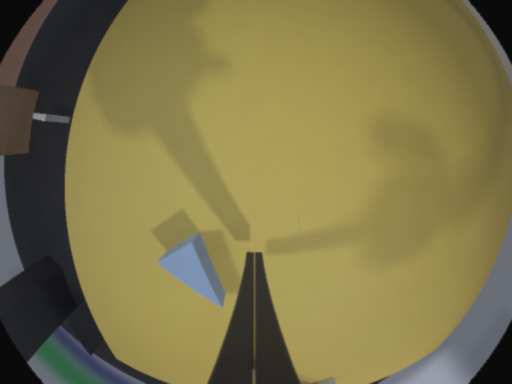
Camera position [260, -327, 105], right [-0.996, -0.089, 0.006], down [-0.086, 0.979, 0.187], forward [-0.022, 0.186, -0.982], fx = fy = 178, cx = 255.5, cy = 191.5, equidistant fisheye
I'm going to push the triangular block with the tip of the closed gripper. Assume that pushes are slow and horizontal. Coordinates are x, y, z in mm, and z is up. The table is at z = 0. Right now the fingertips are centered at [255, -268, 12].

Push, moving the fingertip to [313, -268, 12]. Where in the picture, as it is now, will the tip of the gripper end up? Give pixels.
[164, 247]

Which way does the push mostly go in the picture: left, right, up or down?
left

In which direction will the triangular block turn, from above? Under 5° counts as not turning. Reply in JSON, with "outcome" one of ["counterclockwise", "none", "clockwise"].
{"outcome": "counterclockwise"}

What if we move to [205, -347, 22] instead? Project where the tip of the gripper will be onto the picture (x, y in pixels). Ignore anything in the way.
[362, 134]
